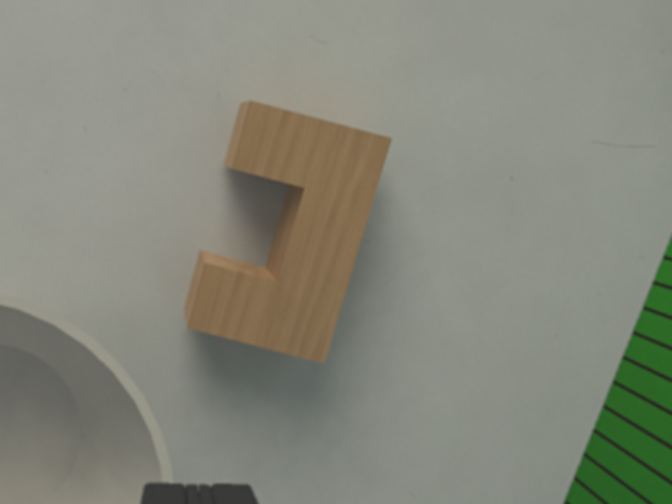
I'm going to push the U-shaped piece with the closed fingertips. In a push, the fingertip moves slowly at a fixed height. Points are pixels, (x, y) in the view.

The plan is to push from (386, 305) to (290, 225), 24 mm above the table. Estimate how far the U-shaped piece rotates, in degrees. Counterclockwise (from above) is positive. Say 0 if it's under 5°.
0
